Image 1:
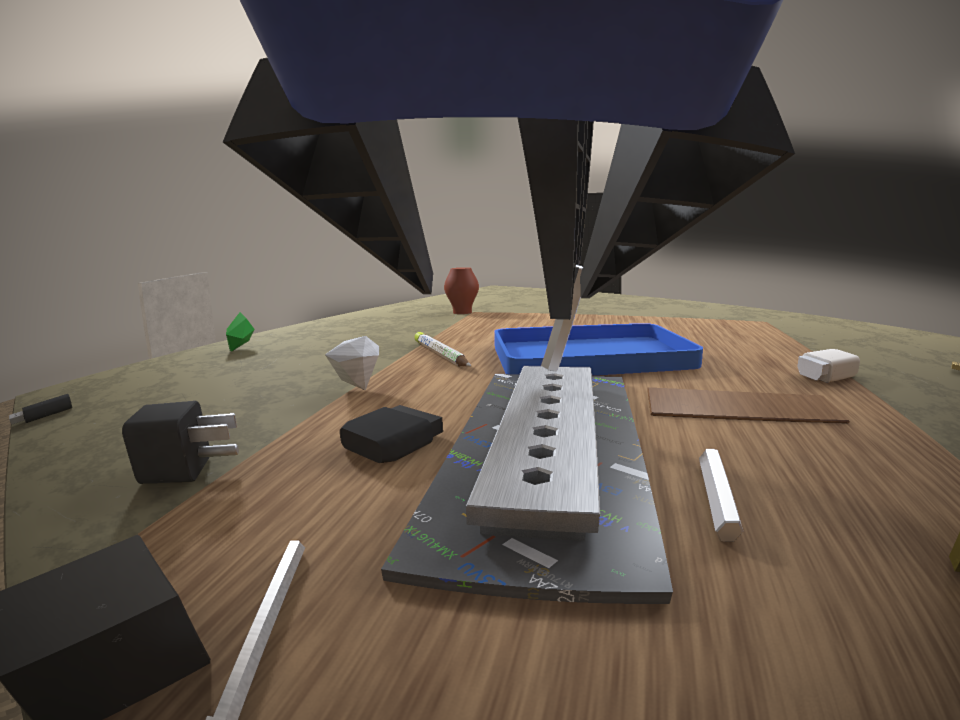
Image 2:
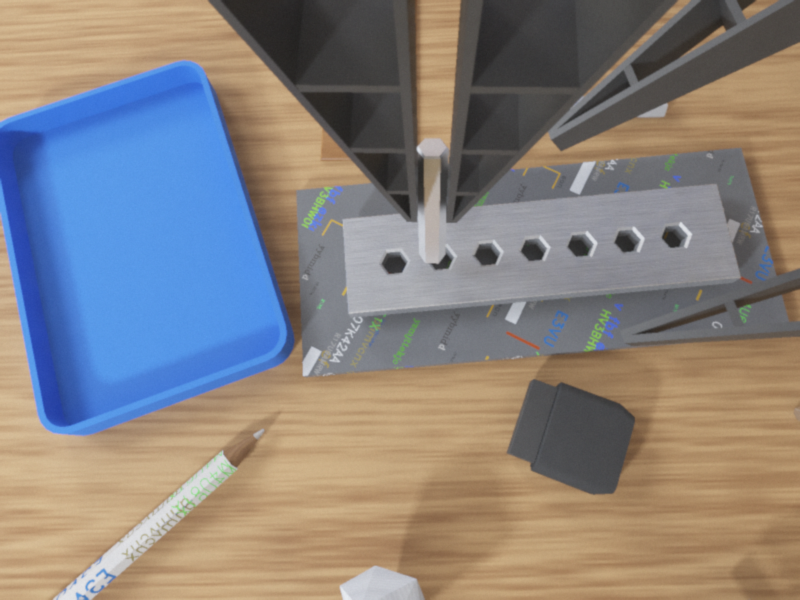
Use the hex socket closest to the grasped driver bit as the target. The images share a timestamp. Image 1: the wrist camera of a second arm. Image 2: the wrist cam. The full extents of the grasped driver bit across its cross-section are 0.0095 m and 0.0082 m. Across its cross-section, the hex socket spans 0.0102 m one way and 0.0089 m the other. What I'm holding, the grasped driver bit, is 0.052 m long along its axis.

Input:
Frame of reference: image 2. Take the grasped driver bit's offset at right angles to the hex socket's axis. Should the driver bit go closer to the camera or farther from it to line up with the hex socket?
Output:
Farther
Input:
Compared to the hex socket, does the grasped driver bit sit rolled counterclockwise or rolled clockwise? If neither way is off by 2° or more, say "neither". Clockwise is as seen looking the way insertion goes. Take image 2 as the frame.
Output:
clockwise
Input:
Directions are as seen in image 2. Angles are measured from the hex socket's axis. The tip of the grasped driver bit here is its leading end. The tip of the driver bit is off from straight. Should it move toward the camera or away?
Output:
away
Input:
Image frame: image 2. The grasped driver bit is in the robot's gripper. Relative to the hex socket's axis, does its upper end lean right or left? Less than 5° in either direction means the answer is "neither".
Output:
neither
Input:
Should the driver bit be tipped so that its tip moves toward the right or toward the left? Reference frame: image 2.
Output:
Its tip should move toward the left.
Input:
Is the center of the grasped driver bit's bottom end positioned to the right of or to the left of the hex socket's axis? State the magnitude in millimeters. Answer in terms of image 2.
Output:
left, 3 mm
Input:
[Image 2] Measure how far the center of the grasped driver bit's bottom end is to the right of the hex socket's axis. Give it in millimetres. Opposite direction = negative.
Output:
-3
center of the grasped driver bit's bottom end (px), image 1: (549, 368)
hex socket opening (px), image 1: (552, 387)
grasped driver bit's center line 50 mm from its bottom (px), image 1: (579, 271)
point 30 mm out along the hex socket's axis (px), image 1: (552, 327)
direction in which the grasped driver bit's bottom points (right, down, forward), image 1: [-0.24, 0.91, 0.32]
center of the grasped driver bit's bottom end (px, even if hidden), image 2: (432, 254)
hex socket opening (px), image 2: (441, 257)
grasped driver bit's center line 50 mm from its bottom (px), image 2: (432, 152)
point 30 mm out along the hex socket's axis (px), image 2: (443, 226)
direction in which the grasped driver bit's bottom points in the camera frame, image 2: [0.05, 0.53, 0.85]
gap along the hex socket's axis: 9 mm
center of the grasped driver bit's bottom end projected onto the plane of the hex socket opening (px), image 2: (431, 262)
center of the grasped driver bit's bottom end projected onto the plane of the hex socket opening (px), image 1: (549, 384)
